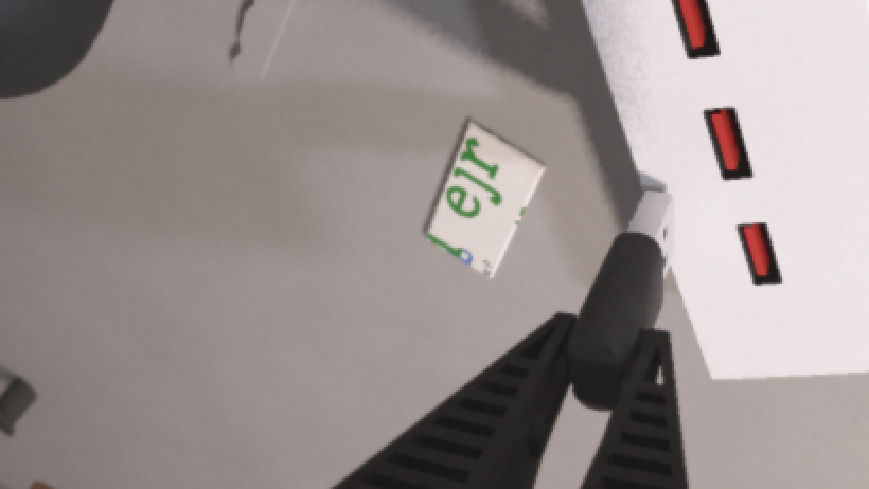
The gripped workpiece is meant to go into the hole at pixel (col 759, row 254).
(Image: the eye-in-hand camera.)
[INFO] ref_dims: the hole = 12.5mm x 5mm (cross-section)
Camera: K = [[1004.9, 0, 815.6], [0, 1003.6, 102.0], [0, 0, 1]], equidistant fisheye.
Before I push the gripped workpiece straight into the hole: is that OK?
Not yet. Turn the gripped workpiece 16° anticlockwise, as seen from its rear end. Shift the gripped workpiece 16.2 mm to the right and 1.0 mm further from the camera. Then push it straight in.

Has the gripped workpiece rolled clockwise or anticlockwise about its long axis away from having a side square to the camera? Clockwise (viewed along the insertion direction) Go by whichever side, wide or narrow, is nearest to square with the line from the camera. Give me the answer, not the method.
anticlockwise

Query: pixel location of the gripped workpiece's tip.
(659, 222)

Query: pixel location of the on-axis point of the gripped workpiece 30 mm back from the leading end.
(603, 355)

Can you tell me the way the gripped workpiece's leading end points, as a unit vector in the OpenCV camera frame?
[0.13, -0.49, 0.86]

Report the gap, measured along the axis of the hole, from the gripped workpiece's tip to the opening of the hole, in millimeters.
1.3 mm

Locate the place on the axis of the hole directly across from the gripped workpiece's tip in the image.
(758, 259)

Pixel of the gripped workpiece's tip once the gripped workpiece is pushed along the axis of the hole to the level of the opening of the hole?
(661, 217)
